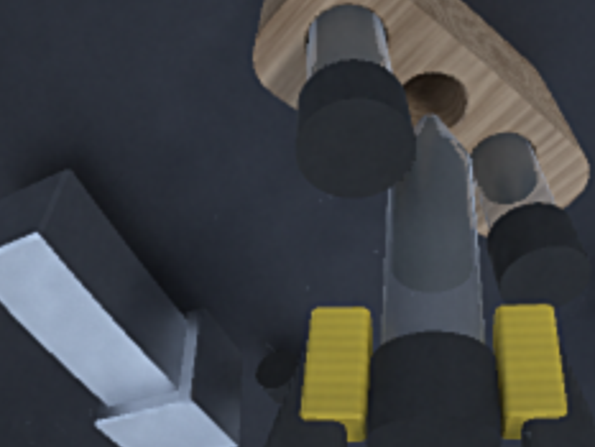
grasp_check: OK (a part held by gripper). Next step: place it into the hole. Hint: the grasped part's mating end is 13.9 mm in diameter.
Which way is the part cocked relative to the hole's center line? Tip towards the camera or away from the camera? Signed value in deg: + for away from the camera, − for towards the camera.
-3.8
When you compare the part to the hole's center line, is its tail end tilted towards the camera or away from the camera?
Away
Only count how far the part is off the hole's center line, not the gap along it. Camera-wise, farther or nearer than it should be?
Nearer
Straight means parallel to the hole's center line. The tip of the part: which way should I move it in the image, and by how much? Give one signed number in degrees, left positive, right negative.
8.4°
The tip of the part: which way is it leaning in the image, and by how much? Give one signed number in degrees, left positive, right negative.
-8.4°
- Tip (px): [429, 121]
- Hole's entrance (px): [430, 106]
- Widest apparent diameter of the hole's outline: 74 px
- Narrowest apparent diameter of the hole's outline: 62 px
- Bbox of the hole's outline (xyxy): [394, 73, 467, 136]
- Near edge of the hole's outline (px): [422, 74]
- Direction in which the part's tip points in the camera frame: [0.00, -0.76, 0.64]
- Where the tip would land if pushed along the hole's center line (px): [424, 99]
